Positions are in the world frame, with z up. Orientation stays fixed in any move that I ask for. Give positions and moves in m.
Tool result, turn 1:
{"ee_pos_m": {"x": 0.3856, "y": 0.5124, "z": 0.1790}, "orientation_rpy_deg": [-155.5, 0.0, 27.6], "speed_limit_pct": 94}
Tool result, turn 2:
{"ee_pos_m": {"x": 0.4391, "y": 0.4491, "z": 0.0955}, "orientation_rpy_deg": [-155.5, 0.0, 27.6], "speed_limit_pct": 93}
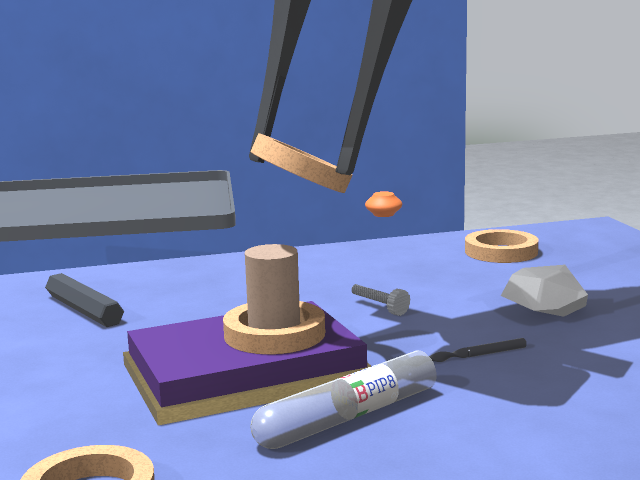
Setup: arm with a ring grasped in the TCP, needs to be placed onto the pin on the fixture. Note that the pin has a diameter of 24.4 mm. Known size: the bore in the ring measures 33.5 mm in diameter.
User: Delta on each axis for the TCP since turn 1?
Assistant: {"x": 0.0535, "y": -0.0633, "z": -0.0835}
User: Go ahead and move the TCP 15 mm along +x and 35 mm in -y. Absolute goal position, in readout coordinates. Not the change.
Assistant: {"x": 0.4541, "y": 0.4141, "z": 0.0955}
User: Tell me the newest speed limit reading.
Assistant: 93%
